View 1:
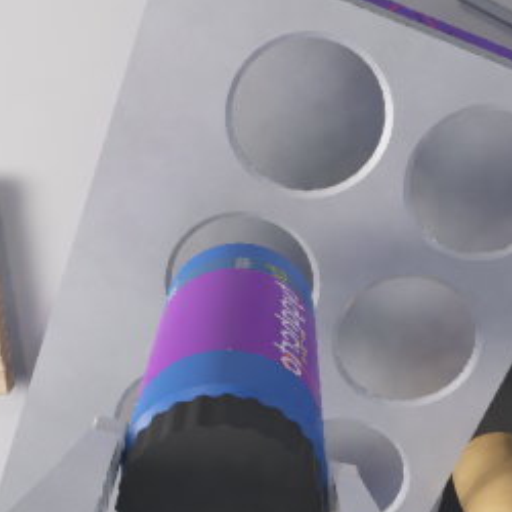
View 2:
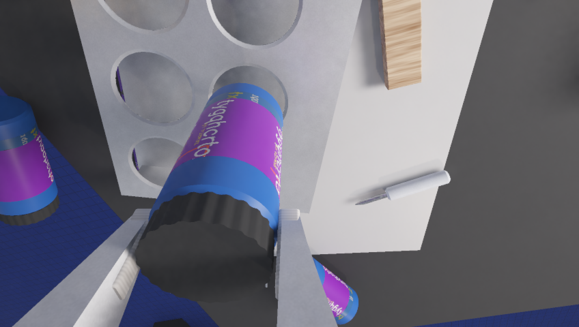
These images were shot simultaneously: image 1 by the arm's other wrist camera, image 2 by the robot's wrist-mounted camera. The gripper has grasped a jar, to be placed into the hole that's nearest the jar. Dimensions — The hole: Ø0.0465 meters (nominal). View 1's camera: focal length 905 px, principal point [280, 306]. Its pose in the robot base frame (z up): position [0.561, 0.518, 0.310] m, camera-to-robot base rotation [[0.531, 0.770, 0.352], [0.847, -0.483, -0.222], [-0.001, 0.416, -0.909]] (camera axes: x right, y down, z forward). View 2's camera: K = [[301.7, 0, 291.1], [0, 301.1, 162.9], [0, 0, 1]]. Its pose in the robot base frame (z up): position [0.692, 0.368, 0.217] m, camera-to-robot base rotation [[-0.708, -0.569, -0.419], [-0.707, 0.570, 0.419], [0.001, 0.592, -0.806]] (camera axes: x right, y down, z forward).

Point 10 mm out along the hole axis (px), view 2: [246, 109]
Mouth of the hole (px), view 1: [242, 285]
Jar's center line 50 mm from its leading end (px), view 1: [232, 392]
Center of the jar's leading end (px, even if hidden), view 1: [240, 309]
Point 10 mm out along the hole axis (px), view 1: [241, 297]
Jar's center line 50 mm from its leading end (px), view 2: [230, 171]
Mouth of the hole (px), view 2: [248, 102]
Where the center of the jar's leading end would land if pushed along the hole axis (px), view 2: [248, 103]
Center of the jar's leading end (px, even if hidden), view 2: [244, 118]
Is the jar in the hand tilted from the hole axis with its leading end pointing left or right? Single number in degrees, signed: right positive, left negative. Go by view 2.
0
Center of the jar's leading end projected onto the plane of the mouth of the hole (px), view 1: [242, 283]
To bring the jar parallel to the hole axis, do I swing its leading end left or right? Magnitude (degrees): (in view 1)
0°
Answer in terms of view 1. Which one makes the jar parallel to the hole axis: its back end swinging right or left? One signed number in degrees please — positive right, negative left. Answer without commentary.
0
